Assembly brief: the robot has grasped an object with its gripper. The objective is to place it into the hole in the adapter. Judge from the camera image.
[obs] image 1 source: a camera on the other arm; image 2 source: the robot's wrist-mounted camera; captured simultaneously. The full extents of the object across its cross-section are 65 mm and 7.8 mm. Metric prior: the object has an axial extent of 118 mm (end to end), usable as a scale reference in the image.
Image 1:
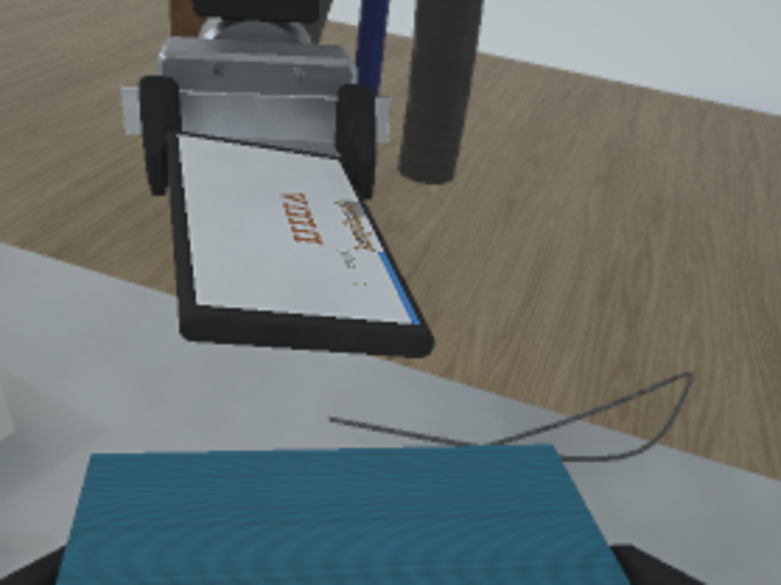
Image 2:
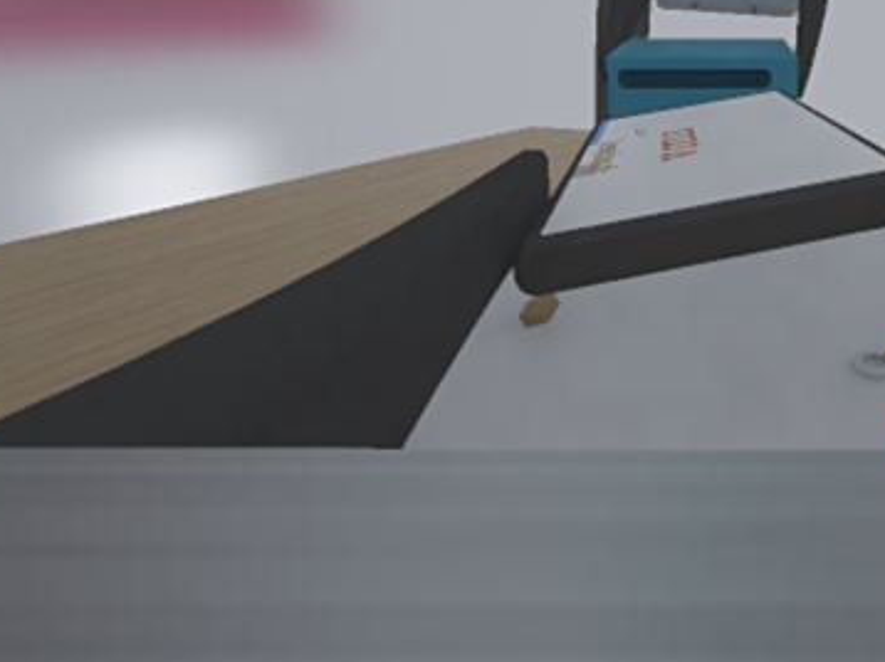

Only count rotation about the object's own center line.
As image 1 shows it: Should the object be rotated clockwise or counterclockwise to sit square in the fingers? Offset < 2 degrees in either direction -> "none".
Counterclockwise
